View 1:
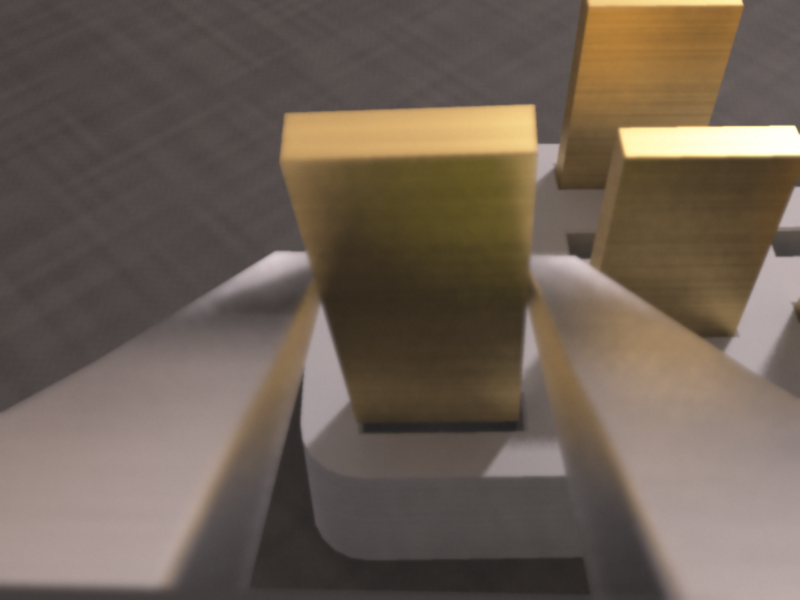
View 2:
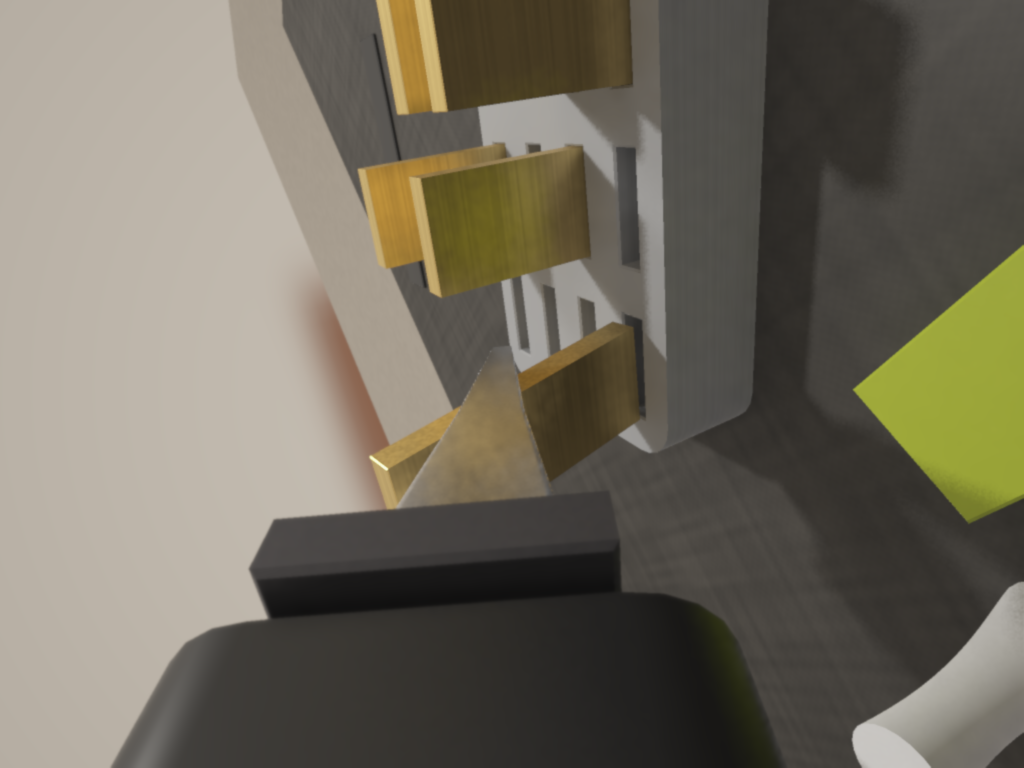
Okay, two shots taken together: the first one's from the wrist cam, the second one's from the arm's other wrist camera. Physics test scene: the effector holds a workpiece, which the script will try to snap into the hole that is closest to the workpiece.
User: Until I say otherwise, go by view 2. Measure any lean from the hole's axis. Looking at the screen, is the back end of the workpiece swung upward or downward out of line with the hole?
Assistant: downward
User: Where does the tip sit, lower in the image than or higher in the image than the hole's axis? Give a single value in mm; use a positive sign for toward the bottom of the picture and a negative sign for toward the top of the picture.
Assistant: 0
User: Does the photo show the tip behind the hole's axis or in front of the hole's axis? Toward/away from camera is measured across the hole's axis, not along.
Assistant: behind
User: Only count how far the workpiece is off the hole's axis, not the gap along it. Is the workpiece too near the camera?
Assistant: No
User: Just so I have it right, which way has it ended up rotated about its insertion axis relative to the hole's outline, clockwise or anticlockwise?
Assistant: Clockwise
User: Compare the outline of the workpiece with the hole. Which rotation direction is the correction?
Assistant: Counterclockwise
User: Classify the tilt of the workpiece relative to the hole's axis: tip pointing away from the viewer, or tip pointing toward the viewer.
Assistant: away
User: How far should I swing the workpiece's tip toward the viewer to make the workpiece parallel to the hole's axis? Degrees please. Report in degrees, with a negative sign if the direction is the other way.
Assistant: +7
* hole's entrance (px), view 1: (442, 413)
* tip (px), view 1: (437, 404)
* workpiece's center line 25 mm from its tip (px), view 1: (429, 332)
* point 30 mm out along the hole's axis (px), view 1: (447, 295)
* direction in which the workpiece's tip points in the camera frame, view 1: [0.07, 0.50, 0.86]
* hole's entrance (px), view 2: (633, 367)
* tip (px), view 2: (627, 371)
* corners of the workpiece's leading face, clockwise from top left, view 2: (613, 321), (633, 327), (640, 419), (621, 411)
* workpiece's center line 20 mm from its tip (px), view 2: (571, 406)
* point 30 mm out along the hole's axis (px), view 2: (532, 405)
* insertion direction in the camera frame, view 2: [0.86, -0.31, 0.40]
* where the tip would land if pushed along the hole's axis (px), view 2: (632, 369)
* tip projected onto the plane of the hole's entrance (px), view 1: (437, 409)
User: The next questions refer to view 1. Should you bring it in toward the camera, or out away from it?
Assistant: In toward the camera
